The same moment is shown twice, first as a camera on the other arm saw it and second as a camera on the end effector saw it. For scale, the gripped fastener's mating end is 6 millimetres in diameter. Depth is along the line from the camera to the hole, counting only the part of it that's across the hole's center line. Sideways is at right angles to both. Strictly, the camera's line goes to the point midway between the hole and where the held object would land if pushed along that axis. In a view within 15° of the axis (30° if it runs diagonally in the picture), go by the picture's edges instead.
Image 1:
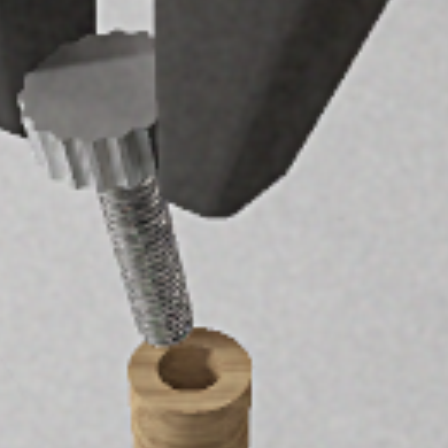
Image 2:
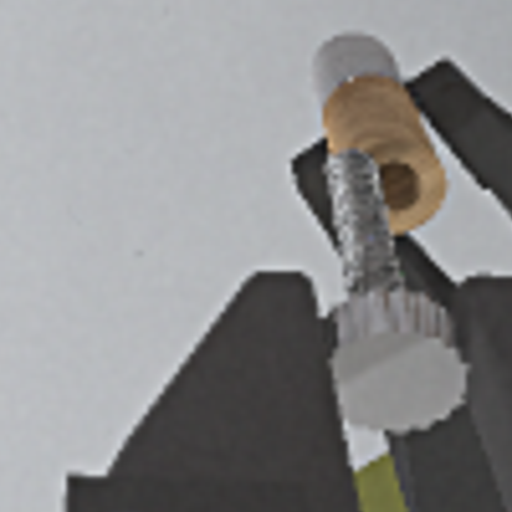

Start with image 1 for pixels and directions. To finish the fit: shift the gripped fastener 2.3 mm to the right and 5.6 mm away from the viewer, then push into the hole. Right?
No. That move goes the wrong way. Swing the gripped fastener's tail end 8 deg to the right and 10 deg away from the viewer, pivoting on its tip. Shift the gripped fastener 2.3 mm to the right and 5.6 mm toward the viewer. Then push it straight in.
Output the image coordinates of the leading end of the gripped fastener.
[166, 325]
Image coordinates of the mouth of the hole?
[190, 368]
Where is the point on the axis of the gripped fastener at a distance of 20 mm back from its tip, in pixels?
[130, 187]
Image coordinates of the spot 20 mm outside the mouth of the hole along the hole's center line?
[188, 202]
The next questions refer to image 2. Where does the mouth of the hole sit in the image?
[394, 187]
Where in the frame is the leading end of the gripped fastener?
[351, 167]
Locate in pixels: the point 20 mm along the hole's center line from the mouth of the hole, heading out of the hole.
[427, 278]
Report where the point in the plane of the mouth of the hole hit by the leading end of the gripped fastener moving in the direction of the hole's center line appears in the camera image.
[350, 164]
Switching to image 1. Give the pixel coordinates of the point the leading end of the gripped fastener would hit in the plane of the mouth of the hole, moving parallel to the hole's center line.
[166, 330]
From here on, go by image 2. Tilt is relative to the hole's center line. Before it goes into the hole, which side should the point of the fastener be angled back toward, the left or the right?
It should be angled back toward the left.
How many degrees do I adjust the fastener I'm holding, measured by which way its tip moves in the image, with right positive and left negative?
-4°
